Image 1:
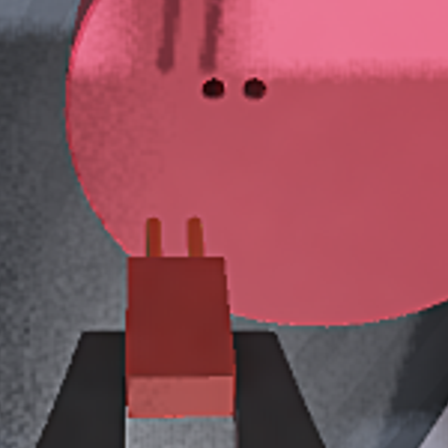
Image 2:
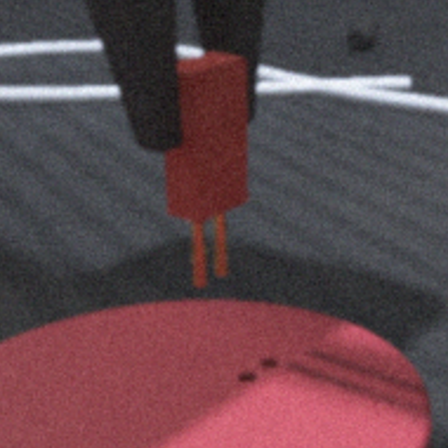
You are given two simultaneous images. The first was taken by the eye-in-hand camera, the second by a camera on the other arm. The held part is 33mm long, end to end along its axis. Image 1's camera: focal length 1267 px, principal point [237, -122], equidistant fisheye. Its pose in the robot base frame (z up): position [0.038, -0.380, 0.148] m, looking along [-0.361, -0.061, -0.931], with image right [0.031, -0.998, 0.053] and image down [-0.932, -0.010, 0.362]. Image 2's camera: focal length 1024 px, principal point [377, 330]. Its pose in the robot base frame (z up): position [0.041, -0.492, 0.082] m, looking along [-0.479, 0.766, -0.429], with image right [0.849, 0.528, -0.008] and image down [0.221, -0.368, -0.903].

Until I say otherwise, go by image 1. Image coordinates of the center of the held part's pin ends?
[173, 223]
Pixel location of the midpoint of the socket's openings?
[234, 88]
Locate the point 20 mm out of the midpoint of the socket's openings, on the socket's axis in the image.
[243, 180]
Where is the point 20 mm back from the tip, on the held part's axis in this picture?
[177, 320]
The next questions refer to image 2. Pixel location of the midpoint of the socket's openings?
[259, 369]
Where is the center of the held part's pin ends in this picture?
[211, 278]
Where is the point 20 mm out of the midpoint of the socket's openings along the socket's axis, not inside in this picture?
[251, 239]
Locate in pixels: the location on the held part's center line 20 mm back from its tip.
[206, 153]
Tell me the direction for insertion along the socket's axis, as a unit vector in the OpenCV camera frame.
[0.01, 0.90, 0.43]
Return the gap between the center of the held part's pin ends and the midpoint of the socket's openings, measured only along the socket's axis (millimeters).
8.5
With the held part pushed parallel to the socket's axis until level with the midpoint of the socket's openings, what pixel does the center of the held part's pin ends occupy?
[215, 328]
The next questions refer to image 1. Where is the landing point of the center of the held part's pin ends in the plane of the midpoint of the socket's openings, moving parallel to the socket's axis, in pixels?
[173, 184]
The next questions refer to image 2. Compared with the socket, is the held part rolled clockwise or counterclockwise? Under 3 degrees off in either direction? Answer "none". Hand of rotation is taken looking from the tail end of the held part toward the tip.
none
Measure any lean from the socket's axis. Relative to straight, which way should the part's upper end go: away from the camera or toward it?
Its upper end should go away from the camera.
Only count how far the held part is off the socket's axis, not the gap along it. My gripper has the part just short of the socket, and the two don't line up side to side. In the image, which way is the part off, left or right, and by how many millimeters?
Left, 6.2 mm
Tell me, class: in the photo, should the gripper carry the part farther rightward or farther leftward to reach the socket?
It should carry it farther rightward.
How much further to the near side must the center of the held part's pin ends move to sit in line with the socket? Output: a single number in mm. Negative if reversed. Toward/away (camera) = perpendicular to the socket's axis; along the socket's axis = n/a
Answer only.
15.2
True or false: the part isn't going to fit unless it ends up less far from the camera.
True
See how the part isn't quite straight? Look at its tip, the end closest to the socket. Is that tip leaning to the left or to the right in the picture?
Left
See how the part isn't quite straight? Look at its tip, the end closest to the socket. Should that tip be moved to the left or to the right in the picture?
Right
